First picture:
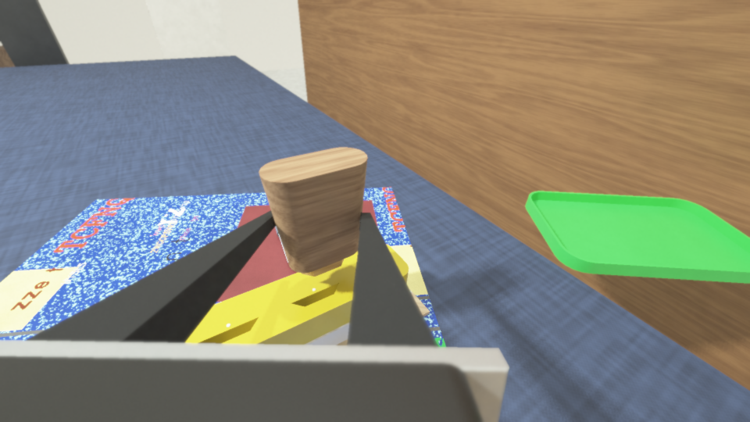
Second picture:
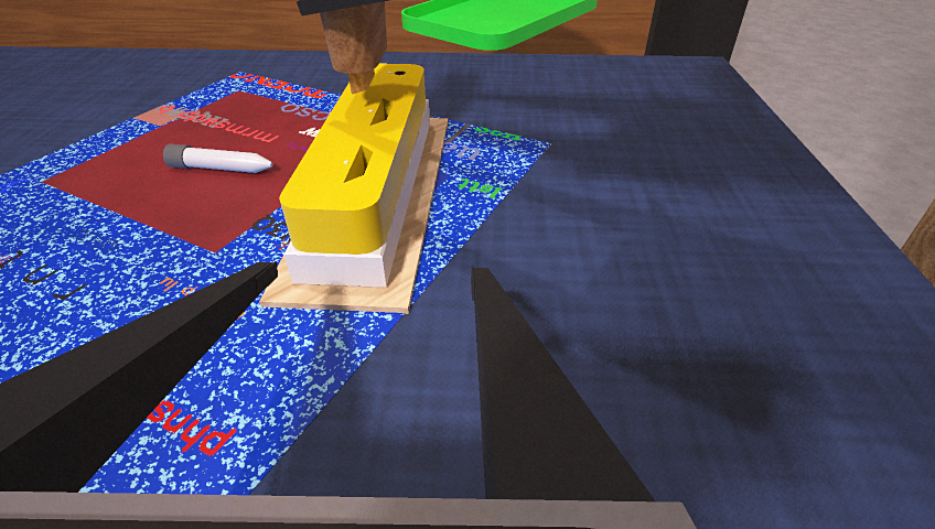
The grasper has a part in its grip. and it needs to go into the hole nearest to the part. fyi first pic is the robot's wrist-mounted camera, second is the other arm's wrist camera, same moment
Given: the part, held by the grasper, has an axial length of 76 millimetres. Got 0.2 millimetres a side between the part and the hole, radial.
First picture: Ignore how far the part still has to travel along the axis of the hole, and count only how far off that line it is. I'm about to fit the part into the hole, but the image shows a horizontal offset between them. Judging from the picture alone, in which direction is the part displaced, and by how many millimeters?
Right, 7 mm.
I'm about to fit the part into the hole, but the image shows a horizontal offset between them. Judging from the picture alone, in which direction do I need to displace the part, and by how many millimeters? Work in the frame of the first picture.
Left, 7 mm.
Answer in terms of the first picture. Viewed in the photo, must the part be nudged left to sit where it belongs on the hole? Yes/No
Yes
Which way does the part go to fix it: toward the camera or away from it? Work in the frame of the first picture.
Toward the camera, 14 mm.
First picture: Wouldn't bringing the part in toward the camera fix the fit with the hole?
Yes
